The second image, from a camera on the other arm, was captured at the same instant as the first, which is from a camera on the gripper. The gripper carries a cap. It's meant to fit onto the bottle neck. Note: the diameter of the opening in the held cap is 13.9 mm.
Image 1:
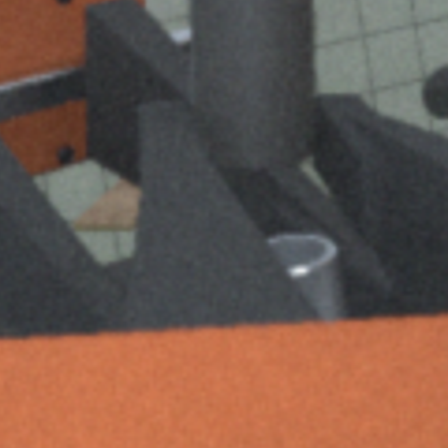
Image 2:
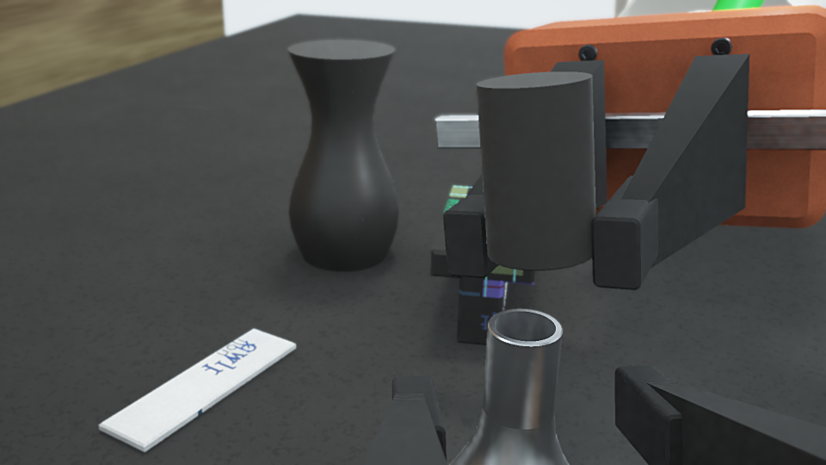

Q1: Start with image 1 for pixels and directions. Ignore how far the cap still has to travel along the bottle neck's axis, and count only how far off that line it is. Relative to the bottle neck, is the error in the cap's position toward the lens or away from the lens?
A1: Away from the lens

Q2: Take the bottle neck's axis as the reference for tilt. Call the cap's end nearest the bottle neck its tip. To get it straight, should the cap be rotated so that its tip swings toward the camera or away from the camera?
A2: Toward the camera

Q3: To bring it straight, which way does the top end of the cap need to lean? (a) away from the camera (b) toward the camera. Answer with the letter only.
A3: a

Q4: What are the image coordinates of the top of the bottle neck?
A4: [290, 252]

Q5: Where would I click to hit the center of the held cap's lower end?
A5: [253, 149]

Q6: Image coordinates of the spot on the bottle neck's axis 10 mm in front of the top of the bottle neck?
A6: [278, 186]

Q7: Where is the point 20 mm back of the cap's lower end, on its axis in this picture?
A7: [251, 15]

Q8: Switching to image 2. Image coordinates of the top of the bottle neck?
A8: [525, 325]

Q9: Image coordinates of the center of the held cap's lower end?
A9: [541, 252]

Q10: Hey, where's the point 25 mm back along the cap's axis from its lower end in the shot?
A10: [534, 102]

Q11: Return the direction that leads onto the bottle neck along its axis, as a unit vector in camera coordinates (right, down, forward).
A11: [-0.02, 0.92, 0.39]

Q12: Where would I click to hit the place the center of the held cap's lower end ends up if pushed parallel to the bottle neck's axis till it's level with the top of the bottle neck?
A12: [534, 334]

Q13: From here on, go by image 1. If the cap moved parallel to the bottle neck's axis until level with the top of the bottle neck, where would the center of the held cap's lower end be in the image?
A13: [271, 250]
